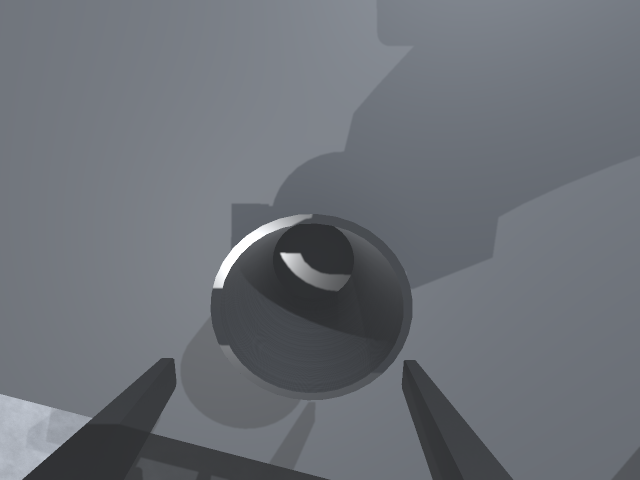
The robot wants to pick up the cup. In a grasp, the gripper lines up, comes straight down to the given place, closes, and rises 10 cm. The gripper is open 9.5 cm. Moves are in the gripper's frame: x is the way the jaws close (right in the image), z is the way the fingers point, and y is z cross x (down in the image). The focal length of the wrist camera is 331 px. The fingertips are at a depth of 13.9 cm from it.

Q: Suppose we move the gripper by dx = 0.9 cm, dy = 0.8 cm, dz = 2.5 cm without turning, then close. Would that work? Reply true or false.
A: false
